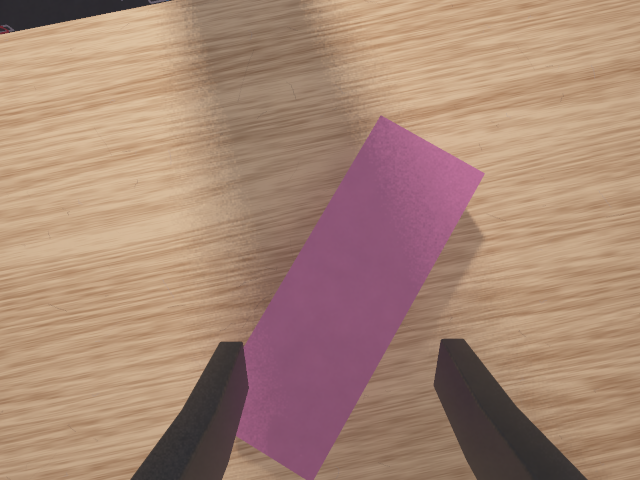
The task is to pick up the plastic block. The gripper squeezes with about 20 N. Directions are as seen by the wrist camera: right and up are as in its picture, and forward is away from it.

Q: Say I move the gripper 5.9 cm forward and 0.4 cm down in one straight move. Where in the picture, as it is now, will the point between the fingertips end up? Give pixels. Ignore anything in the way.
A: (334, 329)

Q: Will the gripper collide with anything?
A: Yes.

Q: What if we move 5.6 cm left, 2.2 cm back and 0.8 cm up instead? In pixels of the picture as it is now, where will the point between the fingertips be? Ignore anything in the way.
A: (167, 369)

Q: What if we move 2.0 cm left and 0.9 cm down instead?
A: (290, 388)

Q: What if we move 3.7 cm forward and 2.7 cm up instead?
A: (336, 281)

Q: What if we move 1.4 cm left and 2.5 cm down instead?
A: (305, 430)

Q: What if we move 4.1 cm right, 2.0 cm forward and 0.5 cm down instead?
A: (429, 358)

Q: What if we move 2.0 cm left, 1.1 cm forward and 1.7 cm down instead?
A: (292, 394)
